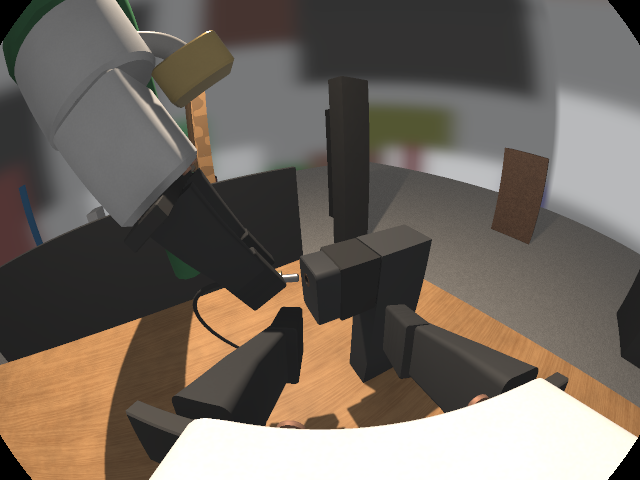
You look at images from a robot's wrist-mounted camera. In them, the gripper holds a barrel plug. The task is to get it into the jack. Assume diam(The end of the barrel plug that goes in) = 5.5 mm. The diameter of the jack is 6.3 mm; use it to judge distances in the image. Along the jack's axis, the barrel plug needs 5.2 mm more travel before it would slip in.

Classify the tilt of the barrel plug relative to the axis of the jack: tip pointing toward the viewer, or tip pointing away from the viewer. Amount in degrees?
Hard to tell from this view: somewhere between 30.0 degrees toward and 1.0 degrees toward. A closer look or another angle would help.
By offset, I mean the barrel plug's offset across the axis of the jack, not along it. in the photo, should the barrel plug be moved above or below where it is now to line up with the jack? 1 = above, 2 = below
2
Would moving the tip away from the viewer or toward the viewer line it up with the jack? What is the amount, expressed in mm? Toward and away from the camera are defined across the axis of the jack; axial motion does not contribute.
Unclear from this view: probably between 6.0 mm toward and 6.0 mm away. I'd look again from closer, or from another side.
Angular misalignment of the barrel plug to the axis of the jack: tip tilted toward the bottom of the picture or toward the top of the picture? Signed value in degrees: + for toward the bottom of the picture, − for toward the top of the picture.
11.2
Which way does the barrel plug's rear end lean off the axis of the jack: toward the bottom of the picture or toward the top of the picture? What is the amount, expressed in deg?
Up, 11.2 degrees
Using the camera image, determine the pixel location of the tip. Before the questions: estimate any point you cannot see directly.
(298, 277)
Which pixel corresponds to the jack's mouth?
(306, 279)
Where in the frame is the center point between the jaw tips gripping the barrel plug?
(263, 281)
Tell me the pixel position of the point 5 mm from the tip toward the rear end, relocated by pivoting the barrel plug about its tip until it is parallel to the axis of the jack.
(291, 279)
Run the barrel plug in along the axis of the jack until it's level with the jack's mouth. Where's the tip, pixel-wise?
(306, 275)
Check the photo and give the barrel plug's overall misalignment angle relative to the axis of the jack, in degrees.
18.8 degrees
